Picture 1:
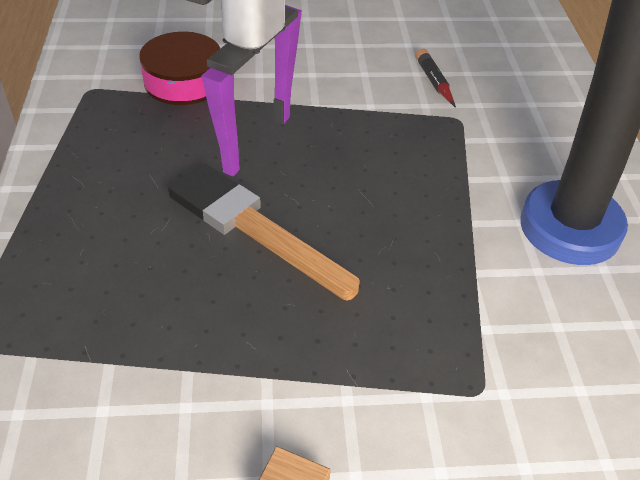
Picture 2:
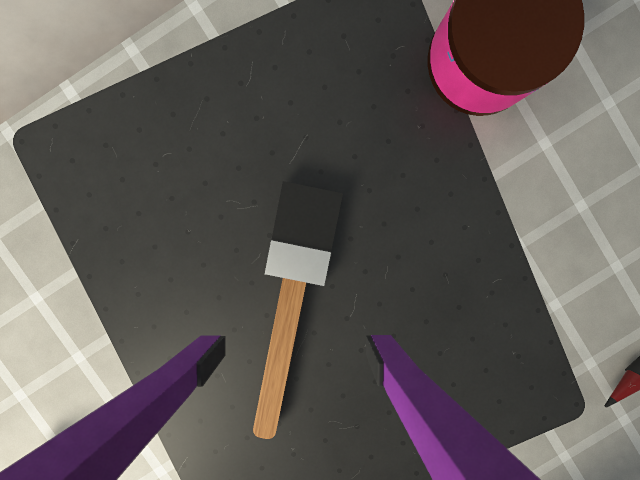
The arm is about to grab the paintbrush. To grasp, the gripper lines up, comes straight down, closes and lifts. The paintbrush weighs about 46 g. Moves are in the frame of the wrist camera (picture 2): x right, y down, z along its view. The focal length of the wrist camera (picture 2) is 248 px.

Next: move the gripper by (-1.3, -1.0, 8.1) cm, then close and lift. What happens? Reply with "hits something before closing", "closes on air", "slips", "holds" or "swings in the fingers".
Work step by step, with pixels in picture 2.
Open fingertips: (248, 287) and (329, 287)
Their height above the table: 0.7 cm
Way in: clear.
The fingers overlap it by 0.6 cm from their tips.
Width at the pads: 3.3 cm
Once gripped, the pads press on it about 10° from head-on.
Weight: about 46 g
Center of mass: (293, 286), 0.5 cm horizontally from the middle of where it's gripped
The pads can hold that.
Answer: holds
